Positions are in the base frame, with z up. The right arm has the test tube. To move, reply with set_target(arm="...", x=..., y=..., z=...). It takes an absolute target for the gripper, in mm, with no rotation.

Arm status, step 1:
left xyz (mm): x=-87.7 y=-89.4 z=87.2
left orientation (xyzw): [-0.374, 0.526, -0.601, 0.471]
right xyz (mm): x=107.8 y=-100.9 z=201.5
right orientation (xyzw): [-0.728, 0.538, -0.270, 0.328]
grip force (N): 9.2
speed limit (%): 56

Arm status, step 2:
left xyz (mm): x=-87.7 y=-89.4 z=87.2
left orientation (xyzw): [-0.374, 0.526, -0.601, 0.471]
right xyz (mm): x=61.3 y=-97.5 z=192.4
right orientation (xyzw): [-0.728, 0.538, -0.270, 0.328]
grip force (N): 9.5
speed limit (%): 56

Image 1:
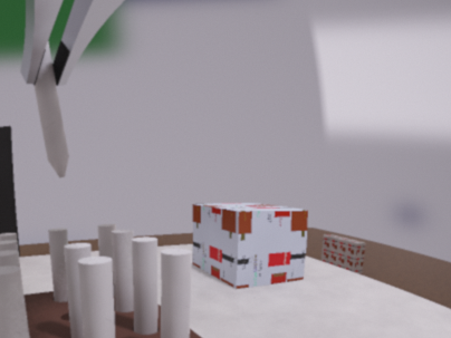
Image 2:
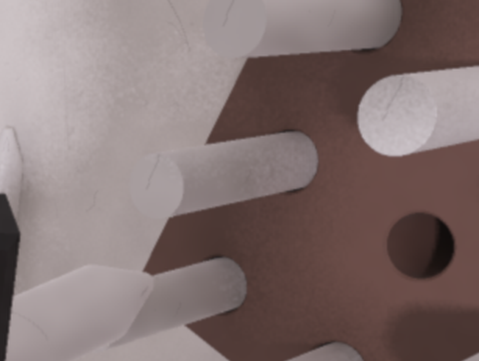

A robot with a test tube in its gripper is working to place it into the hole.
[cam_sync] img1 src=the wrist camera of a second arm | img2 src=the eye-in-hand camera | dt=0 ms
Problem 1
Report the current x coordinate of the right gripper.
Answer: 61.3
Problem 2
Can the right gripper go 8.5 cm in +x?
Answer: set_target(arm="right", x=146.3, y=-97.5, z=192.4)
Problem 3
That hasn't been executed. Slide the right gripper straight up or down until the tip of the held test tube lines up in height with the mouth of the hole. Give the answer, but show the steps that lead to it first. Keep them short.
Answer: Now at x=61.3 y=-97.5 z=192.4
Move by x=0.0 y=0.0 z=-84.4
x: 61.3 + 0.0 = 61.3
y: -97.5 + 0.0 = -97.5
z: 192.4 - 84.4 = 108.0
Final answer: set_target(arm="right", x=61.3, y=-97.5, z=108.0)
